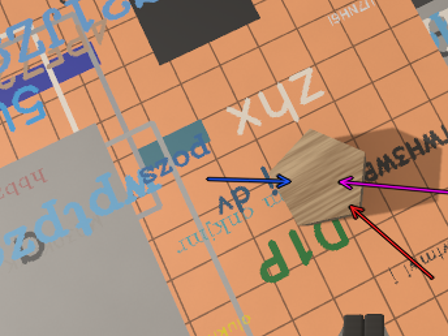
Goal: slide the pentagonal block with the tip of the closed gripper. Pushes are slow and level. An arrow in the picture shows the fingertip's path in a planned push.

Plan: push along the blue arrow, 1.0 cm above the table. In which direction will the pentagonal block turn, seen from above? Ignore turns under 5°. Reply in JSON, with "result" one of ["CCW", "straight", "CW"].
{"result": "straight"}
